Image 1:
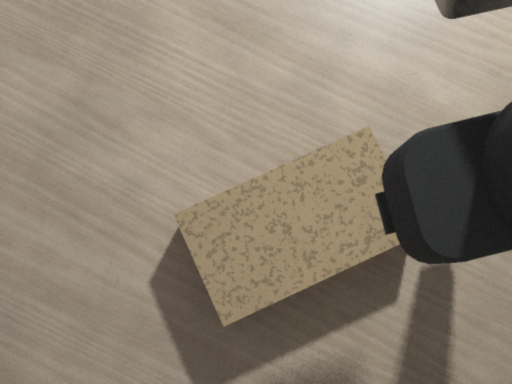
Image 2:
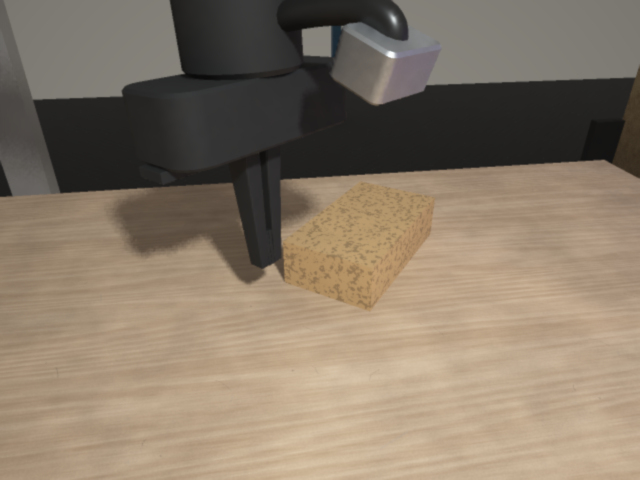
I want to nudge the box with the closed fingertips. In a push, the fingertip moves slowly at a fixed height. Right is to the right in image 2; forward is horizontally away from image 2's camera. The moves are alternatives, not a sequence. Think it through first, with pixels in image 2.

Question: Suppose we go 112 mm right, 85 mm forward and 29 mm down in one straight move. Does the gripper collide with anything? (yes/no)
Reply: Path of the gripper's tip: [266, 262] to [412, 236]
Height above the table: 37 mm to 7 mm
After 24 mm, a finger hits the box at [298, 245].
Answer: yes

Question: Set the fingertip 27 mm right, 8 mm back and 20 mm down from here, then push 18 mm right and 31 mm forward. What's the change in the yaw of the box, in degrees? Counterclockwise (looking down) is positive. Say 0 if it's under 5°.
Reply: Center of mass: [364, 237]
Path: [307, 294] to [333, 268]
The line of the push goes through the center of mass.
That leaves almost no lever to turn it.
Answer: 0

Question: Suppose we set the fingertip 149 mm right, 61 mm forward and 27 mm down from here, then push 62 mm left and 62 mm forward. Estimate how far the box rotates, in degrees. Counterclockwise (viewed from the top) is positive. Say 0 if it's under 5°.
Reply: Center of mass: [364, 237]
Path: [465, 249] to [379, 213]
Looking along the push, its line passes 52 mm right of the center of mass.
Pushing on the right turns it counterclockwise.
Answer: 37

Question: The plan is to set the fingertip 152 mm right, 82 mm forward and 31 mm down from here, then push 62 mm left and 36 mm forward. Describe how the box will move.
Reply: Center of mass: [364, 237]
Path: [461, 240] to [381, 220]
Looking along the push, its line passes 54 mm right of the center of mass.
Pushing on the right turns it counterclockwise.
Answer: It slides, and turns counterclockwise by about 35° (seen from above).

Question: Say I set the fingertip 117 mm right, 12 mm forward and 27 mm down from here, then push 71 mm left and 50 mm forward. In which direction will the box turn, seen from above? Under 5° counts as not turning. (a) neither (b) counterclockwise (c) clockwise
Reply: Center of mass: [364, 237]
Path: [437, 285] to [334, 248]
Looking along the push, its line passes 17 mm left of the center of mass.
Pushing on the left turns it clockwise.
Answer: c
